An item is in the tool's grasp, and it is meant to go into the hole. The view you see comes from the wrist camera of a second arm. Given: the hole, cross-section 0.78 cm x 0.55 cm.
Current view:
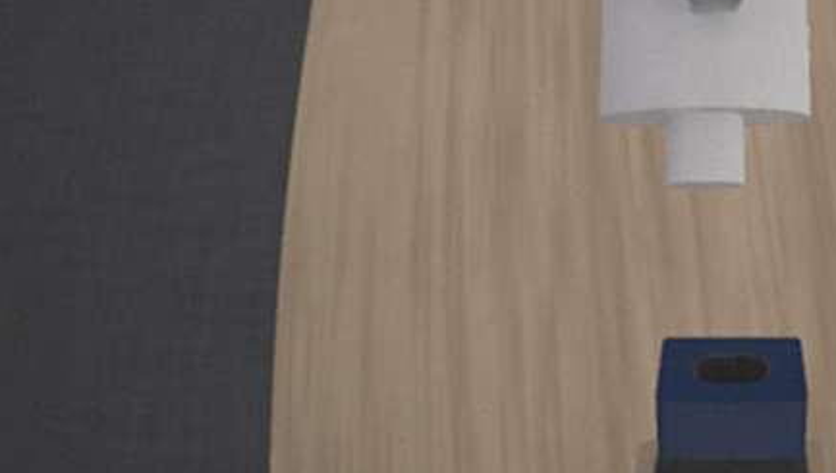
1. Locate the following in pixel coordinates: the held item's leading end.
(705, 185)
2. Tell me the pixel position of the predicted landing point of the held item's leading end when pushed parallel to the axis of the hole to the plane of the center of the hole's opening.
(708, 397)
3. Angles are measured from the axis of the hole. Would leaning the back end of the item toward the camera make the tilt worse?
No
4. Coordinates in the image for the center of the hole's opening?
(731, 367)
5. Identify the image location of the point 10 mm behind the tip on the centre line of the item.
(704, 78)
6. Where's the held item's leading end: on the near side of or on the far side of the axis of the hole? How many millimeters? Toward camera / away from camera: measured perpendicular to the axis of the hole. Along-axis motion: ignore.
Near side, 5.5 mm
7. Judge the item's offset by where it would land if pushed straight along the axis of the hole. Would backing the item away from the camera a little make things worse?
No
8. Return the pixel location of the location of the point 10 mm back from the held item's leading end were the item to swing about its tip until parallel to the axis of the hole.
(703, 77)
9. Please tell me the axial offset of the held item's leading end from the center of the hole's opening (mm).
22.8 mm
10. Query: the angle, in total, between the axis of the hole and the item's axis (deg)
30°
